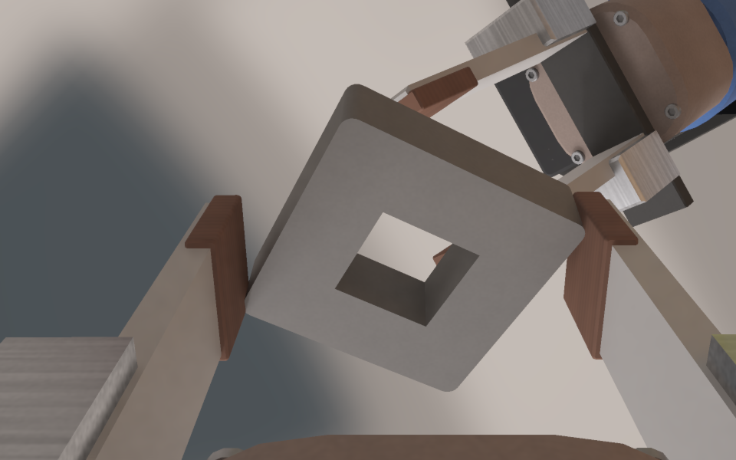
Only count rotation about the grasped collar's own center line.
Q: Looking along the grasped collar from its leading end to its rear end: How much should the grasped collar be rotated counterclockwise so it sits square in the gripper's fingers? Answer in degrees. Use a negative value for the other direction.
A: -28

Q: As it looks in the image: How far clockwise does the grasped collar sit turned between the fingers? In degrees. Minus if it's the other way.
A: 28

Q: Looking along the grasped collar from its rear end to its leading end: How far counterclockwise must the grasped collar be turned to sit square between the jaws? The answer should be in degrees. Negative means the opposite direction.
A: 28
